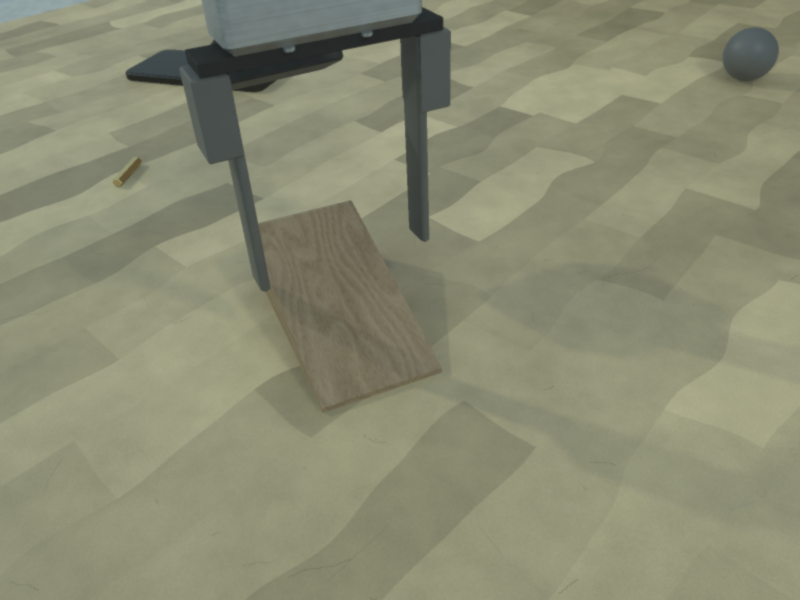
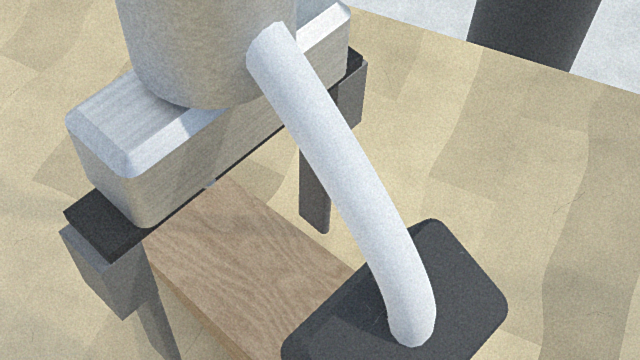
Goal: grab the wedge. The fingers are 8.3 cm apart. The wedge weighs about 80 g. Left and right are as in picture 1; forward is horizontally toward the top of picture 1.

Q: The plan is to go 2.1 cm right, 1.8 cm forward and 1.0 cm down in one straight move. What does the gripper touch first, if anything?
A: The wedge
